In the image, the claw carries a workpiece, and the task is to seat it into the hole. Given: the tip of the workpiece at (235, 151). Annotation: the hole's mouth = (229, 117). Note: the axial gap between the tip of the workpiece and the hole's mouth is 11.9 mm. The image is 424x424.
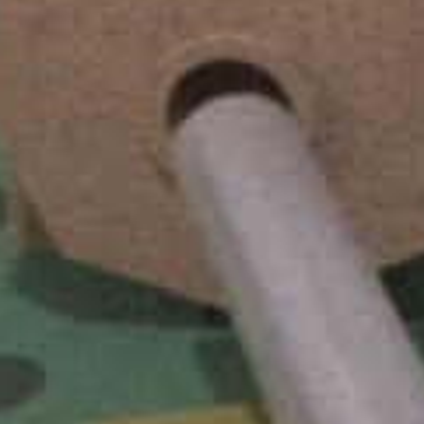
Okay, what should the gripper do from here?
Swing the workpiece's rear end 19° left and 6° towards the camera, pivoting on its leading end. Move the workpiece 2 mm left and 1 mm away from the camera. Then guide it straight in.
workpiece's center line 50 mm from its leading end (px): (351, 398)
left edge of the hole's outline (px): (165, 105)
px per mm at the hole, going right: 7.7
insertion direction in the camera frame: [-0.12, -0.40, 0.91]
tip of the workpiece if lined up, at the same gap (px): (222, 152)
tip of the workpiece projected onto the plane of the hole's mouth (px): (241, 116)
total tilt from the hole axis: 20°
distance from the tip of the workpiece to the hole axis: 2 mm
